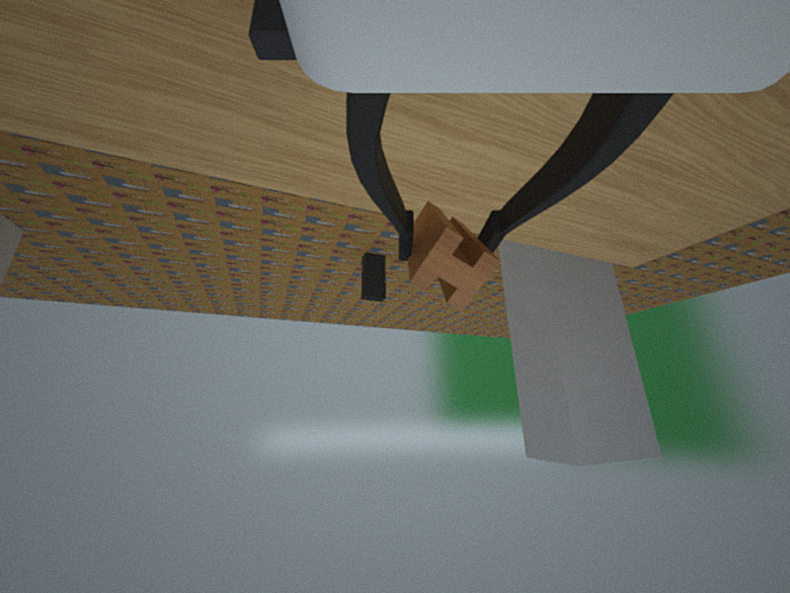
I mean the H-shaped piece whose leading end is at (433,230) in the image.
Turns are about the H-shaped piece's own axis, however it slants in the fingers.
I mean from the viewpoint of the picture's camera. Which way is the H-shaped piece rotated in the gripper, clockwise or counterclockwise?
clockwise

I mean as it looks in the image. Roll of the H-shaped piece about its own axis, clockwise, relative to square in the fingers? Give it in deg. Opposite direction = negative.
31

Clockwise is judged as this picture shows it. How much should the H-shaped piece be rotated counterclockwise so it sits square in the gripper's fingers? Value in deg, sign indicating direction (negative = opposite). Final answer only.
31

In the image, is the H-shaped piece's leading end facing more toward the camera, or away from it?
away

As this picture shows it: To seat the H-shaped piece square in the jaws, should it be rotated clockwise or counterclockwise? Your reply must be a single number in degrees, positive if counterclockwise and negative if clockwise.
31
